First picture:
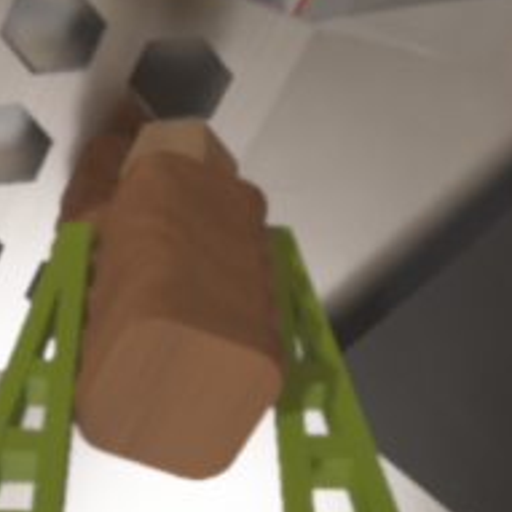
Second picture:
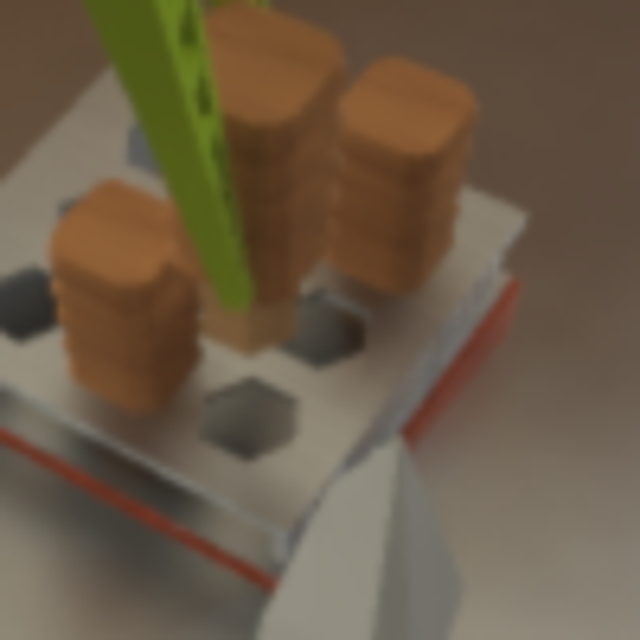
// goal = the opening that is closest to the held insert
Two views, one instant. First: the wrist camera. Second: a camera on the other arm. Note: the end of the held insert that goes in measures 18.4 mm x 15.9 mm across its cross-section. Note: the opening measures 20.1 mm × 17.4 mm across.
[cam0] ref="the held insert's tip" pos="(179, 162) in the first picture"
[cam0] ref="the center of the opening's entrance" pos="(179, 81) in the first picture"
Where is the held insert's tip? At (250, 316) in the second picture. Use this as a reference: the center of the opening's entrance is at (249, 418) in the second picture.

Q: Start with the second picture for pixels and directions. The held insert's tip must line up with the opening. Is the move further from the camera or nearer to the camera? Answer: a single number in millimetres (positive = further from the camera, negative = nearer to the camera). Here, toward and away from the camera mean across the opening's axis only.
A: 0.2
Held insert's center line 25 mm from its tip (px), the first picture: (178, 260)
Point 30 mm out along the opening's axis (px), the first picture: (178, 169)
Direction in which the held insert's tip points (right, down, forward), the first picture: [0.02, -0.39, 0.92]
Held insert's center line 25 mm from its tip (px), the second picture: (251, 205)
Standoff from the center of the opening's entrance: 28.2 mm
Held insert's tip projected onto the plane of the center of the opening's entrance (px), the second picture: (250, 419)
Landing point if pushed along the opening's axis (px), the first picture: (180, 80)
